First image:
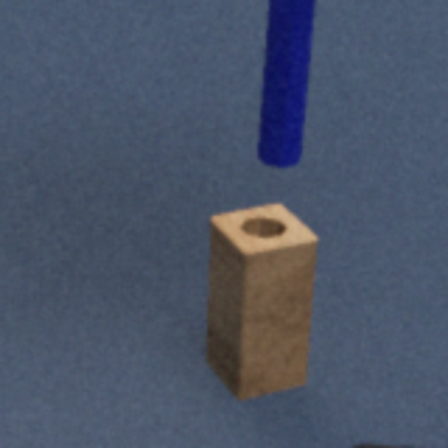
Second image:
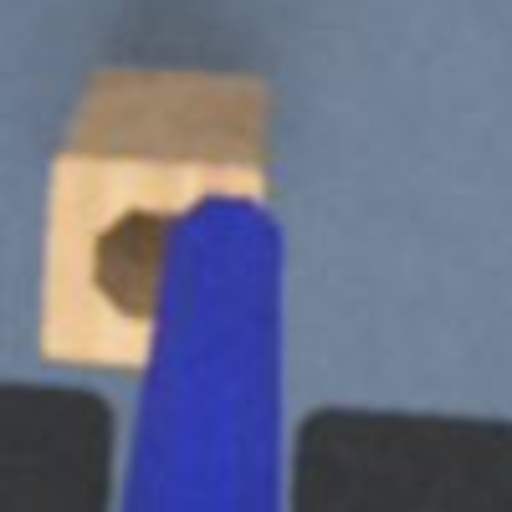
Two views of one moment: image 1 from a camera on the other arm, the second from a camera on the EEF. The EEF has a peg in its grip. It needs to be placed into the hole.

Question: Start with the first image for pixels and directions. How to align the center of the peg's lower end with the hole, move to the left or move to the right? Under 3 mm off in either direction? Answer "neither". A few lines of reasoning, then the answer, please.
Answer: Leading end at (279, 158), hole at (263, 226)
Gap along the axis ≈ 10.8 mm
Pushed straight in, it lands at (275, 210)
Its miss has a component of 11.4 px to the right
Scale that way ≈ 5.45 px/mm
Offset = 11.4 / 5.45 = 2.1 mm
Answer: neither

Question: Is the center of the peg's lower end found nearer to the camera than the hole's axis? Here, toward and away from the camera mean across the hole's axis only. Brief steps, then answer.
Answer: The first image: leading end at (279, 158), hole at (263, 226)
The second image: leading end at (224, 248), hole at (150, 265)
Let g be the gap along the axis, d the offset away from the first image's camera, and s the offset to the right in the first image
s ≈ 2.1 mm
In the first image it looks 12.7 mm out along the axis: 0.88 g + 0.47 d = 12.7
In the second image it looks -2.1 mm out along the axis: 0.29 g - 0.89 d + 0.36 s = -2.1
Solving: g = 10.8 mm, d = 6.7 mm
Answer: no
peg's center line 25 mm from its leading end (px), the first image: (289, 30)
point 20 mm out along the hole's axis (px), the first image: (269, 126)
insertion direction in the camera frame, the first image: [-0.01, 0.90, 0.43]
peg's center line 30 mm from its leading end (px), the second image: (208, 430)
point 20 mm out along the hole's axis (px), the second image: (131, 360)
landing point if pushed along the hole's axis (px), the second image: (228, 204)

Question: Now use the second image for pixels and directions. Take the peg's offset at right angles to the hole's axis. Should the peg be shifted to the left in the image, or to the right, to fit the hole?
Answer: It should be shifted to the left.
